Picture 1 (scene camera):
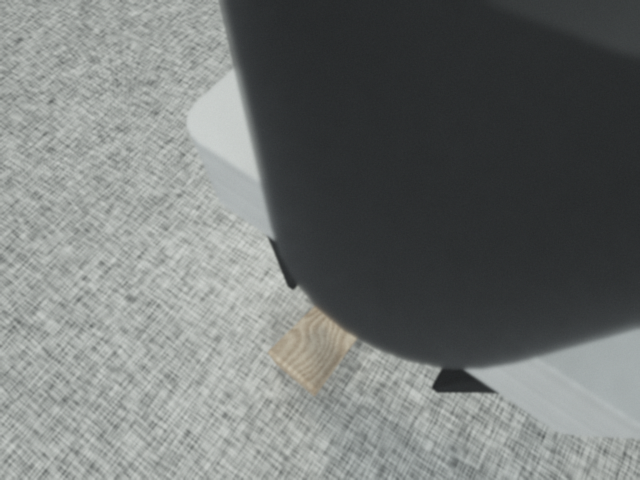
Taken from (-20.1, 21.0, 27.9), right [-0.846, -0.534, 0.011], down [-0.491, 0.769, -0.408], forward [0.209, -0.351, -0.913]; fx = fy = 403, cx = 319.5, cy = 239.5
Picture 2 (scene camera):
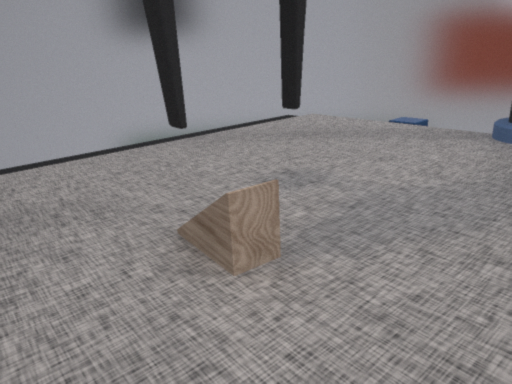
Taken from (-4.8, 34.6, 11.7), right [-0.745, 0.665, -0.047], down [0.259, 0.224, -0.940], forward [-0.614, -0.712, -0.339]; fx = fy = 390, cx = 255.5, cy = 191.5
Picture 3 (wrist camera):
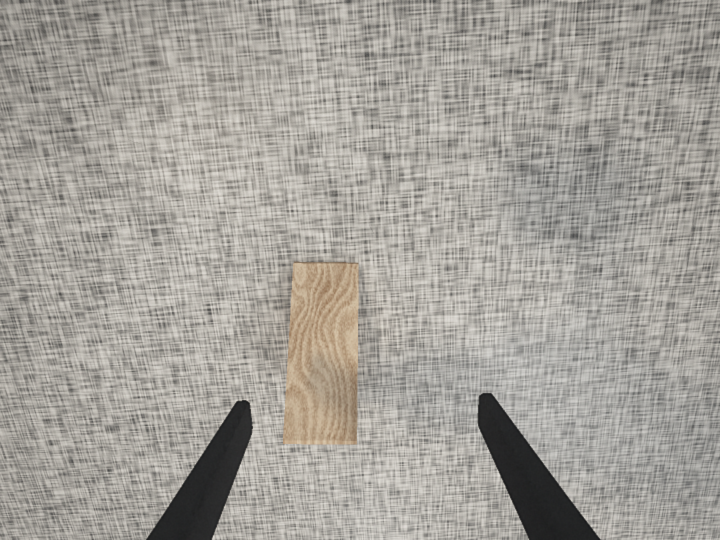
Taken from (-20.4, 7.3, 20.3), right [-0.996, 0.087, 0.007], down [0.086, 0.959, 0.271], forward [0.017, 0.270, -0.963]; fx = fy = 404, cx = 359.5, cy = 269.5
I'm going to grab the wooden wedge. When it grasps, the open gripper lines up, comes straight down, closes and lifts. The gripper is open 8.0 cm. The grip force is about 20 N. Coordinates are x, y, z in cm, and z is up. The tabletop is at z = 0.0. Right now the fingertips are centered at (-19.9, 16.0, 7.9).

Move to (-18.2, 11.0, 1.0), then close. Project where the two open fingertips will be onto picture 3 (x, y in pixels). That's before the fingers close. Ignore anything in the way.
(236, 240) and (401, 235)

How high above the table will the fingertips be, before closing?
1.0 cm

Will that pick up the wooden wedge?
No
